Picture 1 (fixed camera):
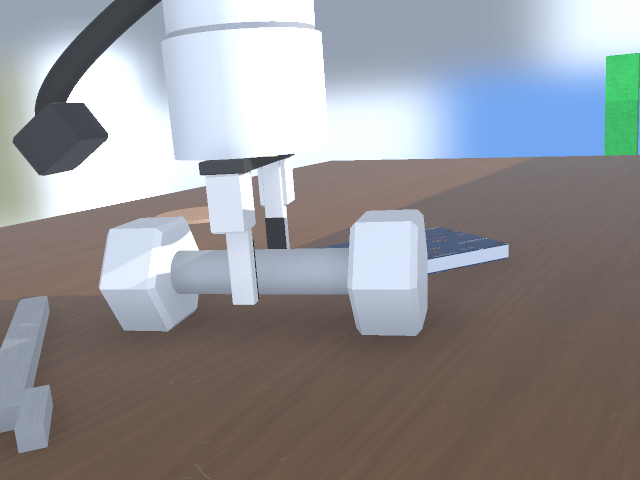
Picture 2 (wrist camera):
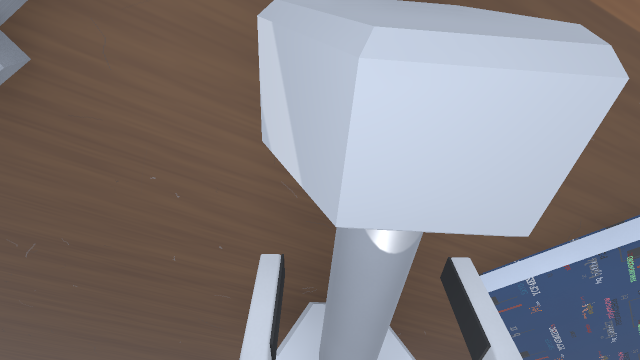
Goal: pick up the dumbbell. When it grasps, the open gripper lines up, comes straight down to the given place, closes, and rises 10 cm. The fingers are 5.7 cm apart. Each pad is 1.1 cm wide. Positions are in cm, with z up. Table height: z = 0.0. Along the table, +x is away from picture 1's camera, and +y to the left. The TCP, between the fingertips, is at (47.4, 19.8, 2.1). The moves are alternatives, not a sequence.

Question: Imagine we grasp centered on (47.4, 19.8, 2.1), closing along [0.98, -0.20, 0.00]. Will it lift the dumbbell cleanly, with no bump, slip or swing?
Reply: Yes.

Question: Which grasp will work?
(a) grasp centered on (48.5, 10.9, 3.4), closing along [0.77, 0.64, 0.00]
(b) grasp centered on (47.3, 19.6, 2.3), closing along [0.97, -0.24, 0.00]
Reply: (b)

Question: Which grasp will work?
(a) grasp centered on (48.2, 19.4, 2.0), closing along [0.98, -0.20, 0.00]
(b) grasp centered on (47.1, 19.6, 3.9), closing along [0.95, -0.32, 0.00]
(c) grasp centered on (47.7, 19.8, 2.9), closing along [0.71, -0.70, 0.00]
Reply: (a)
